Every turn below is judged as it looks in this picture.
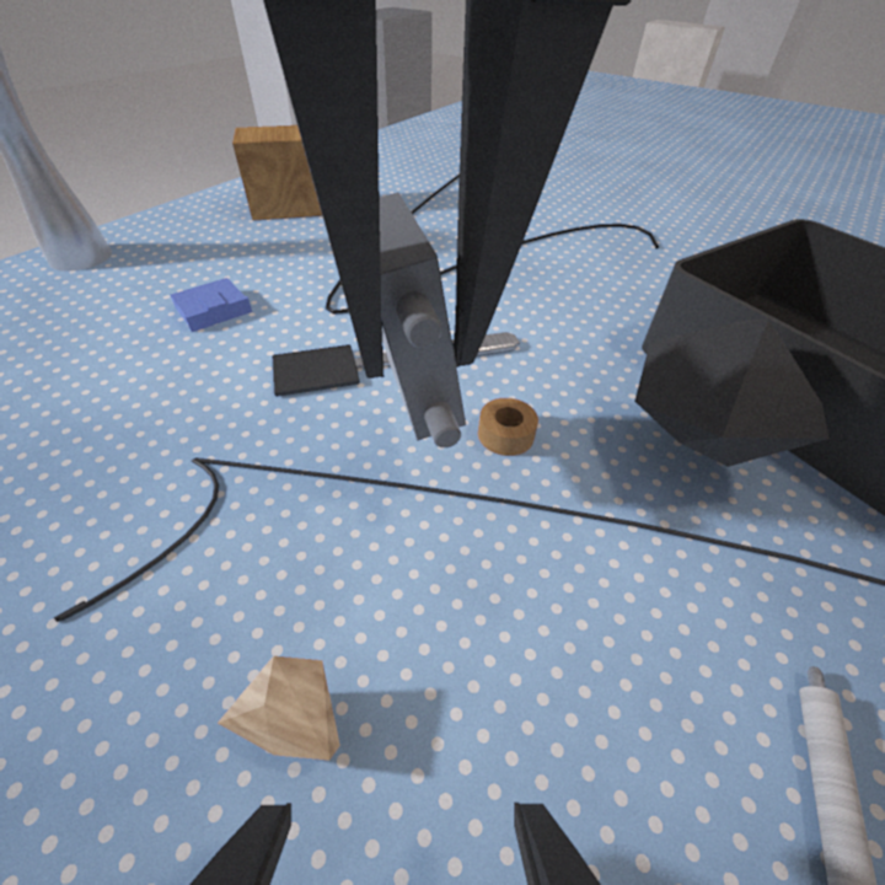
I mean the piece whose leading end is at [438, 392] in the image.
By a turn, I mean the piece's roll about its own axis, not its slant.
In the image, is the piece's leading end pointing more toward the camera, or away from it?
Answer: toward
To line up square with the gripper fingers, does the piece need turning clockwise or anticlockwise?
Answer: clockwise
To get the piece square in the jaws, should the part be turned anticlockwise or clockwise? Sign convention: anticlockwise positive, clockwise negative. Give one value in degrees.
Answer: -12
